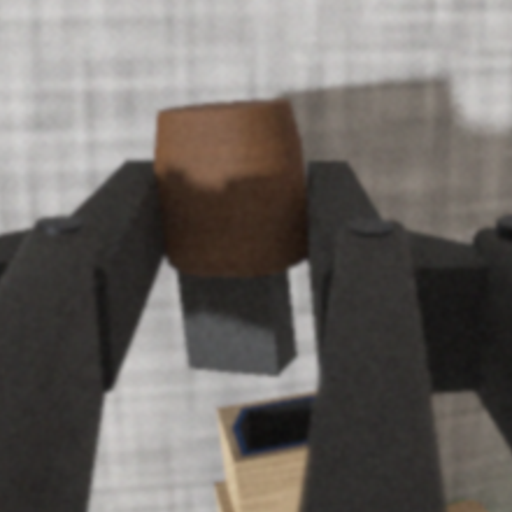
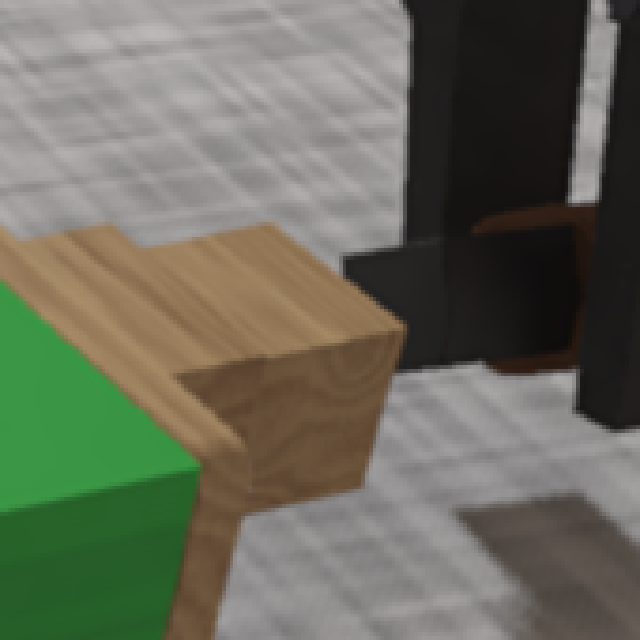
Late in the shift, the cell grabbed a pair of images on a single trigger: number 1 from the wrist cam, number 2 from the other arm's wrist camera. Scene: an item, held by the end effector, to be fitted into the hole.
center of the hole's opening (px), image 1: [287, 423]
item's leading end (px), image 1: [250, 358]
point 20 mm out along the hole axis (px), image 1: [275, 305]
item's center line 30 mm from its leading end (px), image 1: [228, 157]
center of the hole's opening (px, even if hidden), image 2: [317, 354]
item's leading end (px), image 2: [396, 310]
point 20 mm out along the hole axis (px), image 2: [500, 313]
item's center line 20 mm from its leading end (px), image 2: [569, 288]
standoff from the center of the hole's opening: 12.0 mm
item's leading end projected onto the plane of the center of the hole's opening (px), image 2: [286, 333]
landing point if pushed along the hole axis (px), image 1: [257, 426]
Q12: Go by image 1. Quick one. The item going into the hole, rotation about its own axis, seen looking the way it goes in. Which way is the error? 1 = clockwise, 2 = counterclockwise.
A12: 1
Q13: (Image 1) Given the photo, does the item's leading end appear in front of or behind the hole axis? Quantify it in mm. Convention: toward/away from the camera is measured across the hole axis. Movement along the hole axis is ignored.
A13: in front, 0.2 mm
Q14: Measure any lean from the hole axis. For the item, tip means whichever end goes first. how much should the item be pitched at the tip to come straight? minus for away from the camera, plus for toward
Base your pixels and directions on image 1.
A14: -5°
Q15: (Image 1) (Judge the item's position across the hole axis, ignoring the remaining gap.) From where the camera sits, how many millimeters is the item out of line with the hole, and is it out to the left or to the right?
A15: 4.4 mm, to the left
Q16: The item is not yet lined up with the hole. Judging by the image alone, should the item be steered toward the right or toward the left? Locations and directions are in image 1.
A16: Toward the right
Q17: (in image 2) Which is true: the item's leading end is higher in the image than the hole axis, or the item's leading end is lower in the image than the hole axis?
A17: higher
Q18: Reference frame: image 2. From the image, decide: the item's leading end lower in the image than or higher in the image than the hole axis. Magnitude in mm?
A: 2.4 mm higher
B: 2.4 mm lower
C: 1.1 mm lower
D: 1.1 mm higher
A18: A
